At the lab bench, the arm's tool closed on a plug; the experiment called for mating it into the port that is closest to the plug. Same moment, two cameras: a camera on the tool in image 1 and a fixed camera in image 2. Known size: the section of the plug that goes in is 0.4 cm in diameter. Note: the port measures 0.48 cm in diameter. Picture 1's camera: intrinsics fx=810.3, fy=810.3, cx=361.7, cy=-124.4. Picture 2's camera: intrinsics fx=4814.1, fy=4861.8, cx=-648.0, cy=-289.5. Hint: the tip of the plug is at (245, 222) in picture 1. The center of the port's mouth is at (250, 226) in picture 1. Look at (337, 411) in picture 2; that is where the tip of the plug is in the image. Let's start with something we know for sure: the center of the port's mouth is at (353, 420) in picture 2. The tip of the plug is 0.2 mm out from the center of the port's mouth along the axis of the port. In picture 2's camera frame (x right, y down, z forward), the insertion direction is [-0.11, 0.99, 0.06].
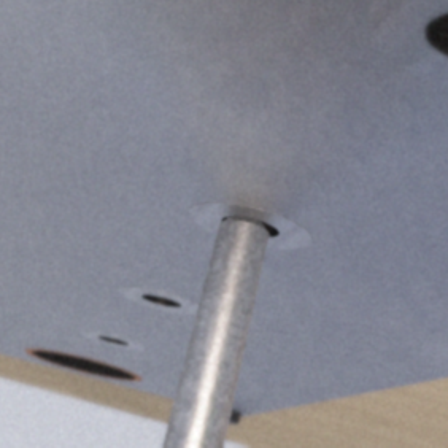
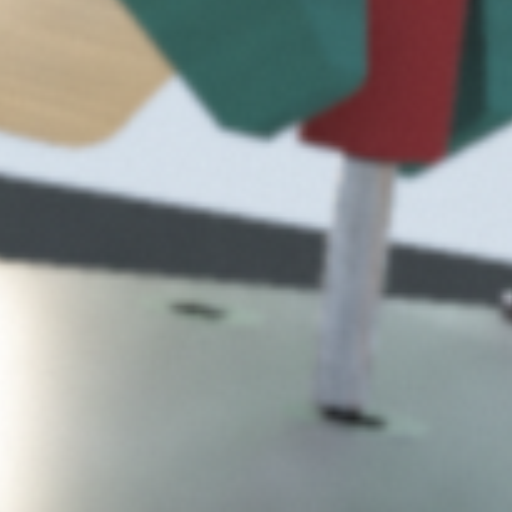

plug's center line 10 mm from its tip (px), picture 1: (212, 366)
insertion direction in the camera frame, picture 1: [0.17, -0.75, 0.64]
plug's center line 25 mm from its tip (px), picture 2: (382, 50)
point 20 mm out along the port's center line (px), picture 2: (390, 131)
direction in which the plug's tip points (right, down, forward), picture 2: [-0.12, 0.99, 0.02]
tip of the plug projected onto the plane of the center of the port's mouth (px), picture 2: (336, 414)
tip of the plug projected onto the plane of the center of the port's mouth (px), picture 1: (246, 219)

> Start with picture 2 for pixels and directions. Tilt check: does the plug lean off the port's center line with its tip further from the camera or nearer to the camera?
nearer

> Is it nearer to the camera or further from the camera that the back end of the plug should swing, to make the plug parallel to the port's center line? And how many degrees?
nearer, 2 deg

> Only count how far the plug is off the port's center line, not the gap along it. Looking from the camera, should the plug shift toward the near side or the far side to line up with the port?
Near side

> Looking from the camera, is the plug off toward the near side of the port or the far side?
Far side
